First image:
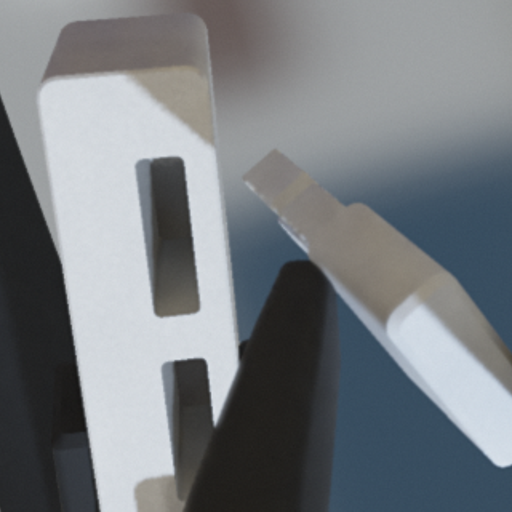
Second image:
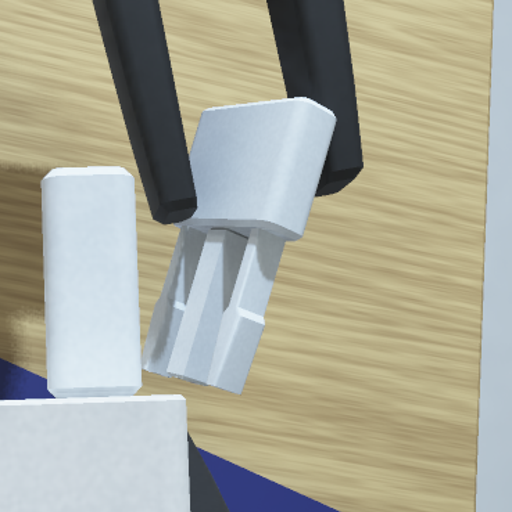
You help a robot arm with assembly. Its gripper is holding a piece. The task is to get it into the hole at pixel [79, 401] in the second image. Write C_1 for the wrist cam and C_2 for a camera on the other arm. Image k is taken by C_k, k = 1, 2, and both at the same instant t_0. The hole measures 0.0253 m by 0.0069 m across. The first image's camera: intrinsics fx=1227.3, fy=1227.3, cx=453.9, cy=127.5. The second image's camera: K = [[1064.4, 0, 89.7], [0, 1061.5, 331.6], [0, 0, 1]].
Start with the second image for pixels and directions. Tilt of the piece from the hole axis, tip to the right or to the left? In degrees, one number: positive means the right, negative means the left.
-19

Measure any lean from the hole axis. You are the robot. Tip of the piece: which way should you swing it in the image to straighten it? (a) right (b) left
a

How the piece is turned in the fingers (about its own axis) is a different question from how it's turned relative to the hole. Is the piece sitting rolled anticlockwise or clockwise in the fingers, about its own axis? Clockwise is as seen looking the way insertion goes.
Anticlockwise

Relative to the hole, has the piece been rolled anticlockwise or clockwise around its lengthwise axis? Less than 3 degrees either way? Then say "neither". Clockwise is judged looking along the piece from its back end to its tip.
Anticlockwise

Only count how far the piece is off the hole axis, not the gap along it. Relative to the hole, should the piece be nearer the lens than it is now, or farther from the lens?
Nearer

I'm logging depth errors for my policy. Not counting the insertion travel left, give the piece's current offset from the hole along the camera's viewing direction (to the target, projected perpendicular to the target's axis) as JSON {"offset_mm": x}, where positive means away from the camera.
{"offset_mm": 4.2}

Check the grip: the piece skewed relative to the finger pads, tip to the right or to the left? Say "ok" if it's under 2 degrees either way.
Left

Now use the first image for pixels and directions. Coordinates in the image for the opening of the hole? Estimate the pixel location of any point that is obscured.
(168, 238)

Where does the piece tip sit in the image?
(301, 214)

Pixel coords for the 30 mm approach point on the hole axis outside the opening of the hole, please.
(163, 342)

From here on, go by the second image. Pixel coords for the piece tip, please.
(187, 380)

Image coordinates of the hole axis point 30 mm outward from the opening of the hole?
(73, 228)

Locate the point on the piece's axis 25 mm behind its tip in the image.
(227, 245)

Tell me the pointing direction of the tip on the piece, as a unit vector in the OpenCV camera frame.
[-0.29, 0.96, -0.06]

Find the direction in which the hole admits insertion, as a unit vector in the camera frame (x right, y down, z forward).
[0.03, 1.00, -0.07]

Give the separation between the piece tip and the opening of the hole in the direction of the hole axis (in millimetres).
2.9

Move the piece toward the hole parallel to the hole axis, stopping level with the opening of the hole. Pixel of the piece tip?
(188, 397)

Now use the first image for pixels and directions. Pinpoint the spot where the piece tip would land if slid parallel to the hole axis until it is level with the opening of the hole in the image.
(300, 206)
